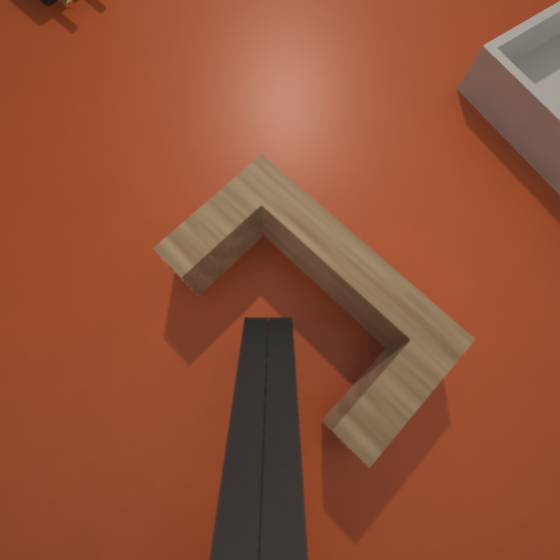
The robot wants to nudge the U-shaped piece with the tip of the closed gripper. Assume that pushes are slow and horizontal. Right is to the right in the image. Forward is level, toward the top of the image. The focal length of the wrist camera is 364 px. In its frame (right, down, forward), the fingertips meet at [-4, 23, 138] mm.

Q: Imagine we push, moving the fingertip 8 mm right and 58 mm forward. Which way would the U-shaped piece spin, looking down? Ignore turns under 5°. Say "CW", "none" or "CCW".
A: CW

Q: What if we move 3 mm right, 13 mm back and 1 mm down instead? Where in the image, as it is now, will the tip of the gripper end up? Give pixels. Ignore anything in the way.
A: [277, 374]

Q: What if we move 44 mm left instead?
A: [153, 340]

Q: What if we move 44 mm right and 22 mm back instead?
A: [389, 400]

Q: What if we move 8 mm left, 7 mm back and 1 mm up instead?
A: [247, 359]

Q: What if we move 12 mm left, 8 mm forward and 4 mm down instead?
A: [238, 320]
